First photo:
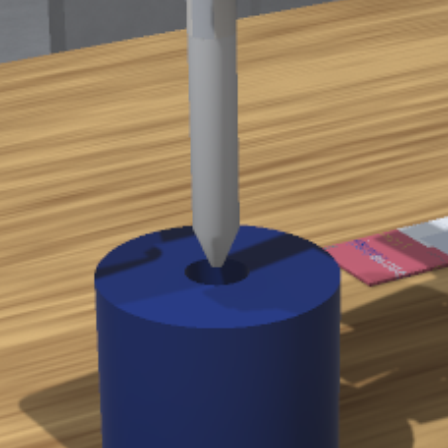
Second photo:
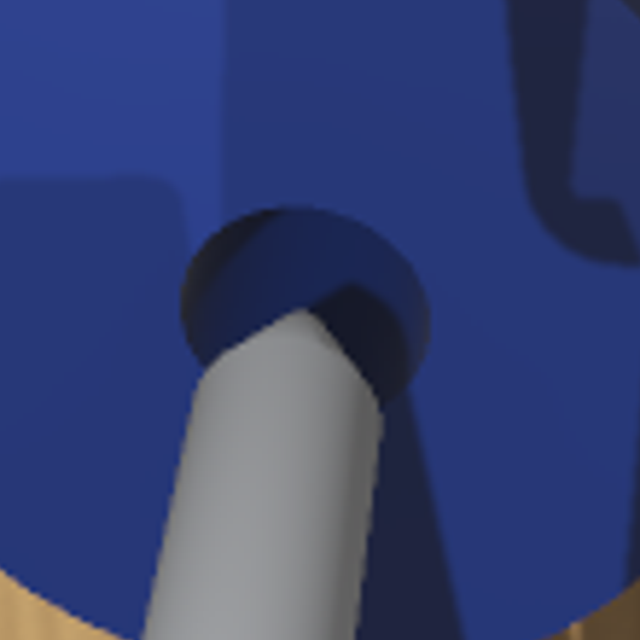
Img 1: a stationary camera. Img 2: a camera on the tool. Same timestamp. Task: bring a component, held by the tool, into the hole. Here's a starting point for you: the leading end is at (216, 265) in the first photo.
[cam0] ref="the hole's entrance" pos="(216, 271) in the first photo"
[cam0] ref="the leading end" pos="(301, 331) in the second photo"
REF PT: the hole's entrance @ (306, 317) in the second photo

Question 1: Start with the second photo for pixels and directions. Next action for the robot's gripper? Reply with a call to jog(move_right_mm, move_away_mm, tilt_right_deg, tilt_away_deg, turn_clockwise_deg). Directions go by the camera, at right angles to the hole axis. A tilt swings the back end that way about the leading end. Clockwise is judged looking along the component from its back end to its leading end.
jog(0.1, 0.0, 0, 0, 0)
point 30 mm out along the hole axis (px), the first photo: (214, 127)
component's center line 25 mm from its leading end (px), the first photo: (214, 145)
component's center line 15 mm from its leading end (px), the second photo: (273, 500)
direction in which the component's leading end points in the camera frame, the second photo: [-0.05, -0.66, 0.75]
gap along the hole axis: 1 mm
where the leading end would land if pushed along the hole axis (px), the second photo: (304, 316)
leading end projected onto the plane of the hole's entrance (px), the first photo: (216, 271)
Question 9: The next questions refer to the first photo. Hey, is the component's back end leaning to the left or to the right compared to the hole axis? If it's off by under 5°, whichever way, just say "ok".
ok
